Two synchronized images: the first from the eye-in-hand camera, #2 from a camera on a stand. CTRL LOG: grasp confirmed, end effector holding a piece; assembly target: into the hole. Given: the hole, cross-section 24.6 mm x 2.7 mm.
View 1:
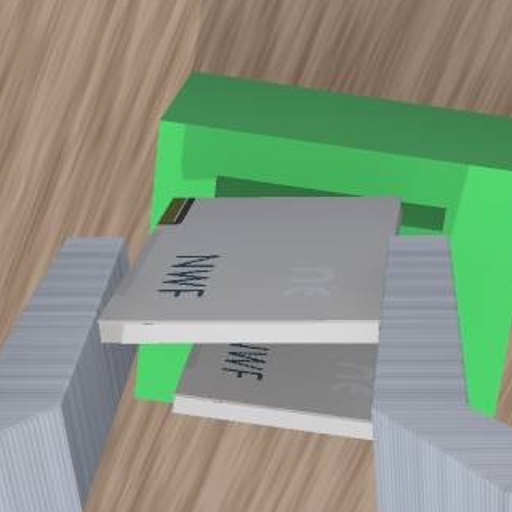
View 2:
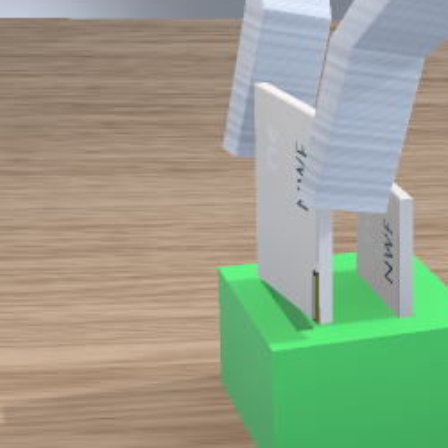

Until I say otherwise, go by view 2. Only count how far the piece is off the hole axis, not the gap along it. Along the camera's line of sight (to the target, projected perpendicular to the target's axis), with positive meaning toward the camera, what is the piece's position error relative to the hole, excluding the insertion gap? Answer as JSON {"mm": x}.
{"mm": 4.2}

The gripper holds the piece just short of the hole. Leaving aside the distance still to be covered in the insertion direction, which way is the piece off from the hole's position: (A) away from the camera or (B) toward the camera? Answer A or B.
B

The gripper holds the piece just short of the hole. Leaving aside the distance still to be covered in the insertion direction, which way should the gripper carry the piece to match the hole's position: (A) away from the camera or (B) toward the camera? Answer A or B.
A

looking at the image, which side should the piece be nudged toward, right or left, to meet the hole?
left

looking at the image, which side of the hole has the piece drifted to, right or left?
right

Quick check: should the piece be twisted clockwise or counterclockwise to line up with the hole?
clockwise

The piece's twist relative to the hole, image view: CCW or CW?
CCW
